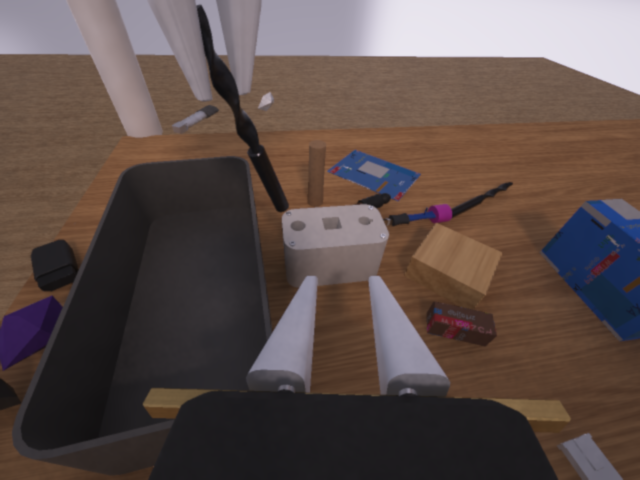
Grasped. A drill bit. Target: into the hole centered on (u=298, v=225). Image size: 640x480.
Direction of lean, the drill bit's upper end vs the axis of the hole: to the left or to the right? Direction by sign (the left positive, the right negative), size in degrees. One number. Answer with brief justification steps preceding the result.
Leading end at [282, 207]
50 mm back along its center line: [253, 145]
If it were straight, that would be at [277, 132]
The difference has a component of 24.2 px to the left
At about 2.0 px/mm, that's 24.2 / 2.0 = 12.1 mm
Its upper end leans asin(12.1 / 50) = 14° that way, so its leading end points to the right
So: 14
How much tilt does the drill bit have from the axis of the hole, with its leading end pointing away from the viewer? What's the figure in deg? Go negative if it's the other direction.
11
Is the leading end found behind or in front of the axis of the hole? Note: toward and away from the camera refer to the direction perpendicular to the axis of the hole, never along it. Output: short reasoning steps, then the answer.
Leading end at [282, 207], hole at [298, 225]
Gap along the axis ≈ 21.8 mm
Pushed straight in, it lands at [284, 231]
Its miss has a component of 5.6 px toward the viewer
Scale that way ≈ 0.98 px/mm
Offset = 5.6 / 0.98 = 5.7 mm
So: in front
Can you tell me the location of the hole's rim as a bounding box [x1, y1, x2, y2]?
[290, 220, 305, 230]
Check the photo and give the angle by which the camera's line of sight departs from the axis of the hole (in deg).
47°
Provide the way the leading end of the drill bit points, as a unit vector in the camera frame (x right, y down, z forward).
[0.18, 0.52, 0.83]
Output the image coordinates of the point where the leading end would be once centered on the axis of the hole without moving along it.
[297, 201]
